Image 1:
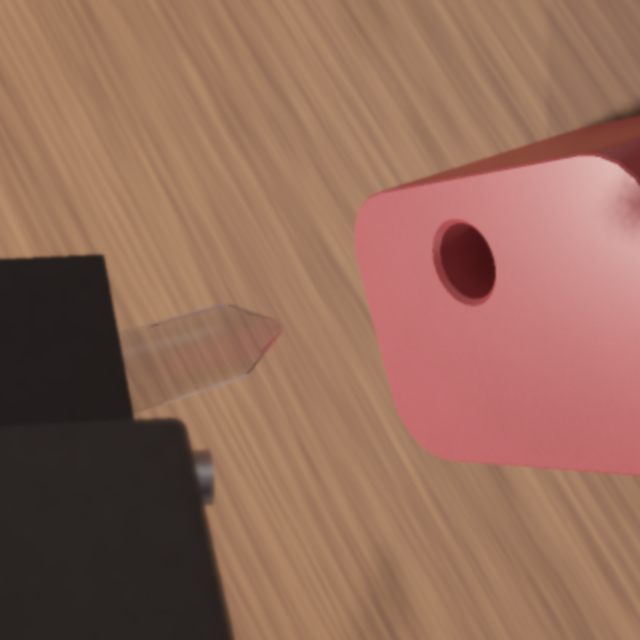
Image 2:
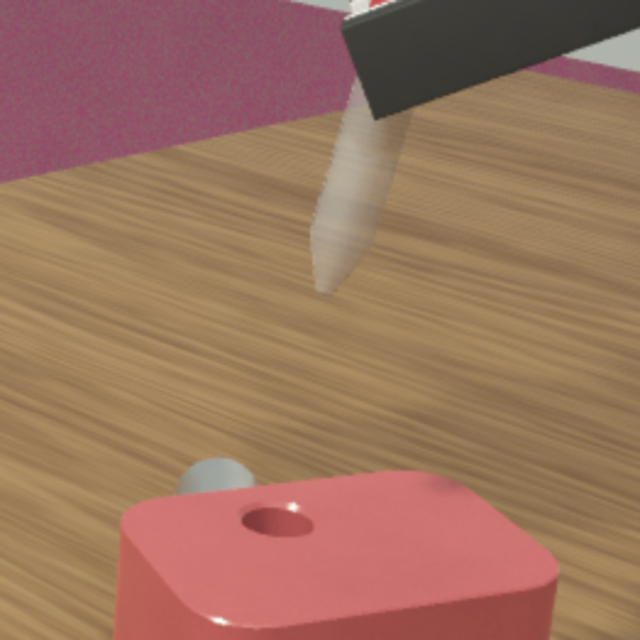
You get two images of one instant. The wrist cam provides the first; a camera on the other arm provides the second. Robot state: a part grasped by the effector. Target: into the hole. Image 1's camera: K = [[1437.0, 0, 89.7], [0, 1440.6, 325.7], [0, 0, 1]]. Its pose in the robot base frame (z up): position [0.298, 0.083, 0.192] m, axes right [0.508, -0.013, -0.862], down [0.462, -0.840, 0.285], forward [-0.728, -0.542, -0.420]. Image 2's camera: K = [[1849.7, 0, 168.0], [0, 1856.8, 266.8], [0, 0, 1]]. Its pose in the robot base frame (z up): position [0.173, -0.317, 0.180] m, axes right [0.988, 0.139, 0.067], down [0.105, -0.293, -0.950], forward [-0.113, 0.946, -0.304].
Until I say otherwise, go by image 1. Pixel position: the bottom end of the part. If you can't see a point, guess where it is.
x=274, y=327

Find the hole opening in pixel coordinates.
x=463, y=262

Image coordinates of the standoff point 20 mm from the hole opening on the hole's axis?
x=362, y=298

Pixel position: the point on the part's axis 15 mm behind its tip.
x=201, y=350

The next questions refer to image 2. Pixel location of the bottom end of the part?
x=323, y=293

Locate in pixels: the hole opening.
x=278, y=518

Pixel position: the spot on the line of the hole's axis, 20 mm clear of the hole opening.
x=288, y=408

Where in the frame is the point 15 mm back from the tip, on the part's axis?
x=350, y=206

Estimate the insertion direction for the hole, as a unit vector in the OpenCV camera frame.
[-0.07, 0.95, 0.30]

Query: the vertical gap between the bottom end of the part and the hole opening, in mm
39.4

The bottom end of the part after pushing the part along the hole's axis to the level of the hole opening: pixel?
x=302, y=512

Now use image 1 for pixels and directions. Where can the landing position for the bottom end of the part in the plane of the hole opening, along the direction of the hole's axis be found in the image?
x=484, y=253

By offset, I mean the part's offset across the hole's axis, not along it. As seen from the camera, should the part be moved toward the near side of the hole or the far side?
far

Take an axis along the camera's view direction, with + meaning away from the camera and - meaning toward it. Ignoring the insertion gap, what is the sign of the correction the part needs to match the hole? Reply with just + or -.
+

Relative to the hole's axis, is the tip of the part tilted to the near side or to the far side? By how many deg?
16 degrees to the far side

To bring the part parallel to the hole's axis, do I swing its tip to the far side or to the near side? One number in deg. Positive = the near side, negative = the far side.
+16

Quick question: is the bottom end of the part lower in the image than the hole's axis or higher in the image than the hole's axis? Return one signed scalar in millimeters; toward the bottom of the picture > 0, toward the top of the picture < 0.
-0.2

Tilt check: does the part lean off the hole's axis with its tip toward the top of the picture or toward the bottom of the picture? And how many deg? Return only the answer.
2 degrees down

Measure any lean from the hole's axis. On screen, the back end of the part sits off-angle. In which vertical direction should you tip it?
Down
